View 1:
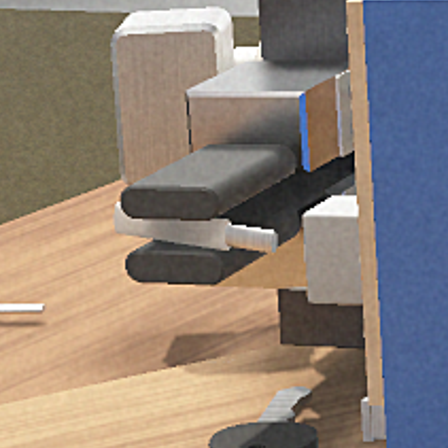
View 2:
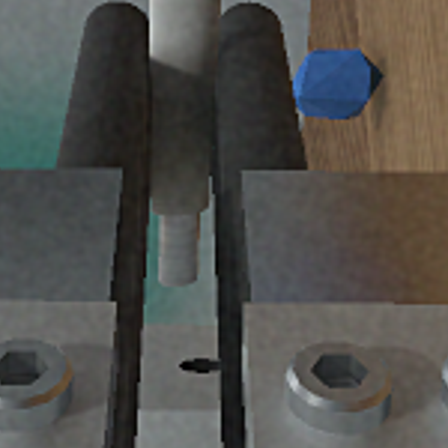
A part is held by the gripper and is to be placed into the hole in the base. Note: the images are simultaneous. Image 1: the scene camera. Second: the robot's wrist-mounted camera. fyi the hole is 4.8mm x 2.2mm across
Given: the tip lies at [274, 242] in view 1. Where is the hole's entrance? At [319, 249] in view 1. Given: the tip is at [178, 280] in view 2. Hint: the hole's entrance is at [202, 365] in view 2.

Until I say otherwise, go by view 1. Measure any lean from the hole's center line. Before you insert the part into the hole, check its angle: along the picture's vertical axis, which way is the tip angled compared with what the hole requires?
Down

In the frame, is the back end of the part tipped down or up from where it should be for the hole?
up

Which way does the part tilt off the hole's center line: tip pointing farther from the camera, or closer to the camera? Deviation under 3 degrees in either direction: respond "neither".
Closer

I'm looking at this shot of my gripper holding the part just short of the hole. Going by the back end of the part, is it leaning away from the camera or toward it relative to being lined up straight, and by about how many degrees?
Away from the camera, 21.4°

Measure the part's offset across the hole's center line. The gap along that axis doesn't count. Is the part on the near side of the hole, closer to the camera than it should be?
Yes

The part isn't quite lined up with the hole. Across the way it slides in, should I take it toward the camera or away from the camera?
away
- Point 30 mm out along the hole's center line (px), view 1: [180, 244]
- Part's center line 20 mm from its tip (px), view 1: [203, 231]
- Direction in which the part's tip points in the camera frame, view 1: [0.61, 0.19, -0.77]
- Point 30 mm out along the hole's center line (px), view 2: [205, 116]
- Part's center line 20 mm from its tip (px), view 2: [181, 164]
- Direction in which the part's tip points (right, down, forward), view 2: [-0.02, 0.77, 0.64]
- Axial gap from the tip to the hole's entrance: 6.9 mm
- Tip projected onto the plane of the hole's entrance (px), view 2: [177, 332]
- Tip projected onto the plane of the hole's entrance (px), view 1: [307, 243]

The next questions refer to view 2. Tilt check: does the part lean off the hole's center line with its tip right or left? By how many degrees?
0.8 degrees left
